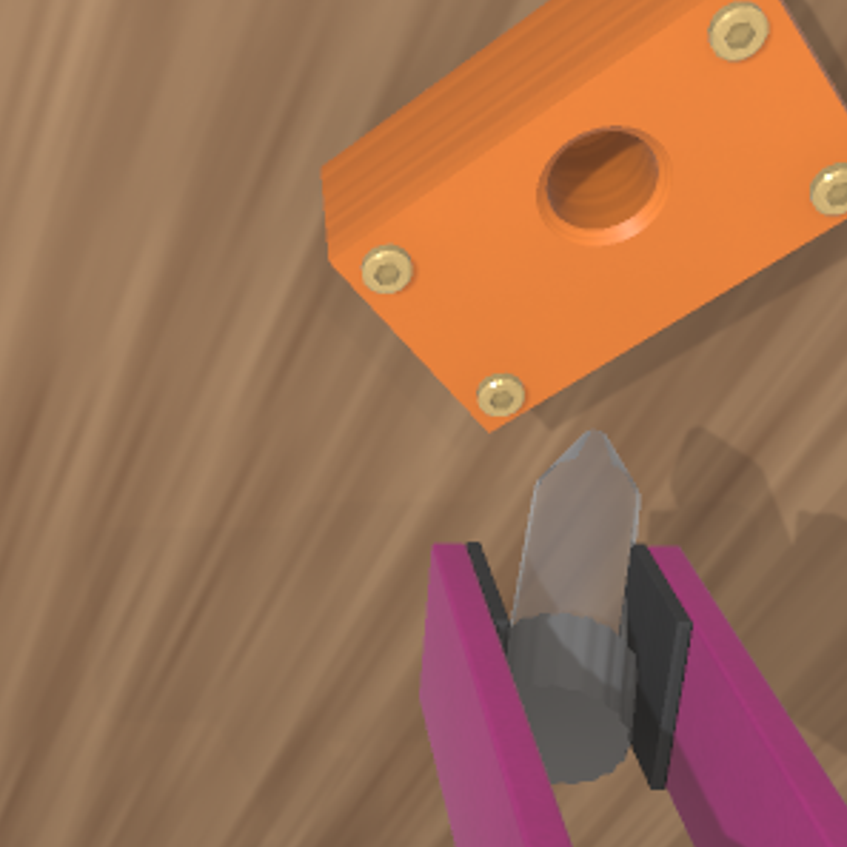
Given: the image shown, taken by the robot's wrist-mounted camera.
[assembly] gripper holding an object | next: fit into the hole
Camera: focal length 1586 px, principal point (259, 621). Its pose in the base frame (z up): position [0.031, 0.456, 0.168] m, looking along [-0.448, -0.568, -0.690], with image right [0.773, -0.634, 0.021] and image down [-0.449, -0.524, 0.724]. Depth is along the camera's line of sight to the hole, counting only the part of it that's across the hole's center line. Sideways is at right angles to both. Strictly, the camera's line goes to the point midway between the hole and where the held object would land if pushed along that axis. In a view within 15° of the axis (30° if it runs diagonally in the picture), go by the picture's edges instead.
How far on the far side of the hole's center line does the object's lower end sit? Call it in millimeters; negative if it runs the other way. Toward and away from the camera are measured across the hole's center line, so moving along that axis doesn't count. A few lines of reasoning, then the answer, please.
Tip at (594, 439), hole at (604, 188)
Gap along the axis ≈ 20.8 mm
Pushed straight in, it lands at (570, 344)
Its miss has a component of 137.5 px away from the camera
Scale that way ≈ 6.08 px/mm
Offset = 137.5 / 6.08 = 22.6 mm
So: 22.6

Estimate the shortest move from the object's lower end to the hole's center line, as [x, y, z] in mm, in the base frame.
[16.4, 18.5, 0.0]

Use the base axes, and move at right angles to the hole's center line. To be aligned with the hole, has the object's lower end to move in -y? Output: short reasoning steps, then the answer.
Move right ≈ 9.9 mm, along [0.95, -0.31, 0.00]
Move away from the camera ≈ -22.6 mm, along [-0.31, -0.95, 0.00]
y: 9.9 × -0.31 + -22.6 × -0.95 = 18.4 mm
So: no

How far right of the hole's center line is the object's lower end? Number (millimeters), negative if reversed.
-9.9

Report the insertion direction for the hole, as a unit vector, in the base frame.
[0.00, 0.00, -1.00]

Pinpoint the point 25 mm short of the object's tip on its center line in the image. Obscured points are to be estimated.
(576, 570)
